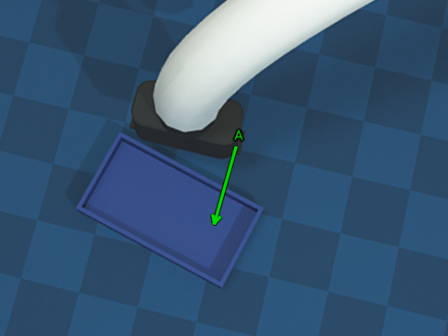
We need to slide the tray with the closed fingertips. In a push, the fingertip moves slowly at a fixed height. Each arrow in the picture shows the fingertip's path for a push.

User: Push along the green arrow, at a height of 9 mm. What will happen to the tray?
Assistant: It slides, and turns clockwise by about 25° (seen from above).
